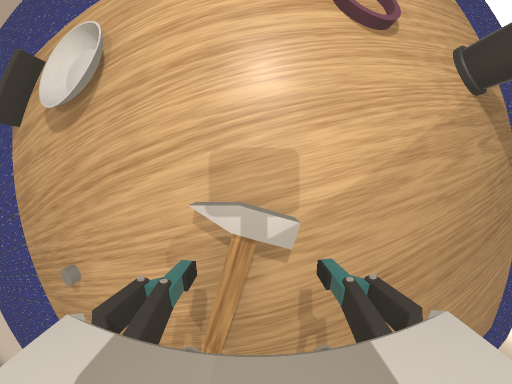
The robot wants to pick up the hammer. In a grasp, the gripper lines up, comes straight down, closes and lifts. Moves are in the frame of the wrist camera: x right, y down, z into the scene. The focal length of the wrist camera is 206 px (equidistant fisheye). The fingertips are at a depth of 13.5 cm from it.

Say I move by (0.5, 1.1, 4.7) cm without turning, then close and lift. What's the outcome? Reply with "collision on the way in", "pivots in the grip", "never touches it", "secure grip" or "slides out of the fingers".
secure grip

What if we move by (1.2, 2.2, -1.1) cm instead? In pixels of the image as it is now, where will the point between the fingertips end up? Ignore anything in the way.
(275, 304)

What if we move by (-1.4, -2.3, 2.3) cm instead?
(239, 231)
